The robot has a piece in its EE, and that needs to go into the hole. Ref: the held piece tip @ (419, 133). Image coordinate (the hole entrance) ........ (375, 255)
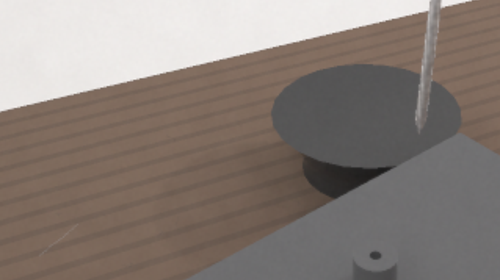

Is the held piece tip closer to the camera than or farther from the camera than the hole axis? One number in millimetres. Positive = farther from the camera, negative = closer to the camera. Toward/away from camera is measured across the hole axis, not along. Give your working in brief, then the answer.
Lower end at (419, 133), hole at (375, 255)
Gap along the axis ≈ 29.5 mm
Pushed straight in, it lands at (411, 246)
Its miss has a component of 10.9 px farther from the camera
Scale that way ≈ 3.22 px/mm
Offset = 10.9 / 3.22 = 3.4 mm
Final answer: 3.4

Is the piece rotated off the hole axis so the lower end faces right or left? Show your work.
Lower end at (419, 133)
20 mm back along its center line: (430, 40)
If it were straight, that would be at (425, 42)
The difference has a component of 5.7 px right
At about 5.57 px/mm, that's 5.7 / 5.57 = 1.0 mm
Its back end leans asin(1.0 / 20) = 3° that way, so its lower end points left
Final answer: Left
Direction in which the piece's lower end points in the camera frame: [-0.05, 0.85, 0.52]
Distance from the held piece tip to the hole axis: 8.3 mm
